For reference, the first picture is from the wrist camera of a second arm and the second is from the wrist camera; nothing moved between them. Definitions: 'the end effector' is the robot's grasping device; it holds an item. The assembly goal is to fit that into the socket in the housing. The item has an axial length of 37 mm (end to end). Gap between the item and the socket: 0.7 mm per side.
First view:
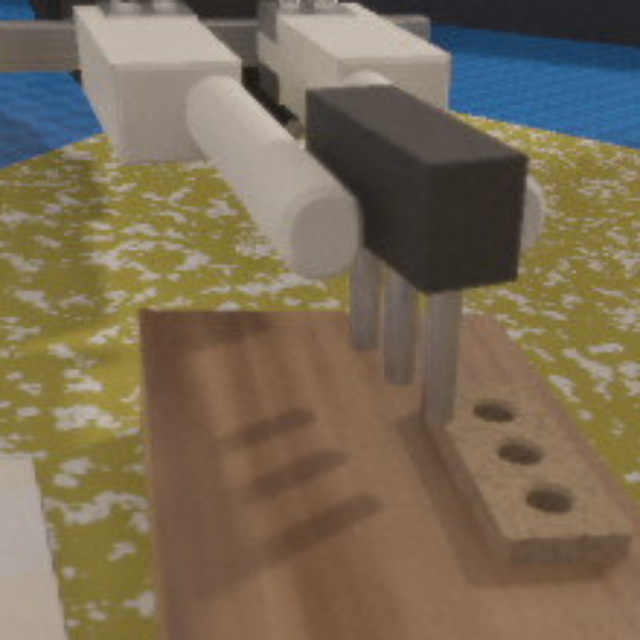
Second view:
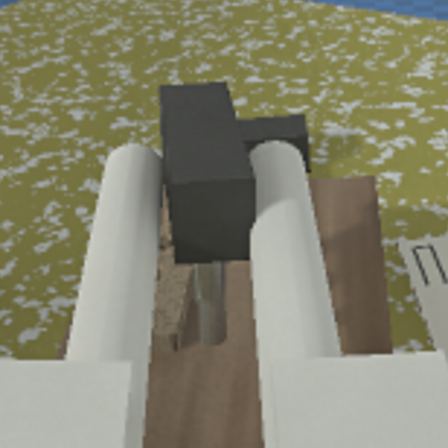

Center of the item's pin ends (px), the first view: [399, 378]
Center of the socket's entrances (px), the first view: [519, 451]
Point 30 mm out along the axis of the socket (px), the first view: [559, 244]
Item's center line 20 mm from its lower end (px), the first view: [403, 245]
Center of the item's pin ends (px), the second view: [206, 297]
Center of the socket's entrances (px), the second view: [148, 273]
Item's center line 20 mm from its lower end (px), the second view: [203, 208]
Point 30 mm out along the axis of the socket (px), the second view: [128, 145]
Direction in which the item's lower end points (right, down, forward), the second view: [0.02, 0.93, 0.36]
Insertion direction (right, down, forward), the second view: [0.10, 0.93, 0.34]
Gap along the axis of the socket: 4.1 mm
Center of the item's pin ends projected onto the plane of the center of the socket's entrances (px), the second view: [208, 314]
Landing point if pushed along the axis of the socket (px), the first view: [396, 403]
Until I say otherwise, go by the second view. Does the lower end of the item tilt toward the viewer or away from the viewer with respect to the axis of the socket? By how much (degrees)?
1.3° away
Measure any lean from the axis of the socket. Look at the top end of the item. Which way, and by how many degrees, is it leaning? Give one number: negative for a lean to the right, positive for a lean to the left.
-4.4°
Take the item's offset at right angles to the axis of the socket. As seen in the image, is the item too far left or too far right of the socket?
Too far right
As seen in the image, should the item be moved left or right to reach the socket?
Left
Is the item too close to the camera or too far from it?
Too close
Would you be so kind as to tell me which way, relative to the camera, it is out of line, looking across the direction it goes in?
Toward the camera
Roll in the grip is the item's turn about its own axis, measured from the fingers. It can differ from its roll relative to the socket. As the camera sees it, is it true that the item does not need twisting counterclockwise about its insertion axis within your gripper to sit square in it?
Yes
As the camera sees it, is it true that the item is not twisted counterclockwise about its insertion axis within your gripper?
No
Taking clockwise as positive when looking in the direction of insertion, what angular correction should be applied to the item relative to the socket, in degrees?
12.5°
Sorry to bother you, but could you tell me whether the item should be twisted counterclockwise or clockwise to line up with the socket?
Clockwise
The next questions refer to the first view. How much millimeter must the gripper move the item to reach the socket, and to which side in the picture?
18.5 mm to the right
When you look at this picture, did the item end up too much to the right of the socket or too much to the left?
left
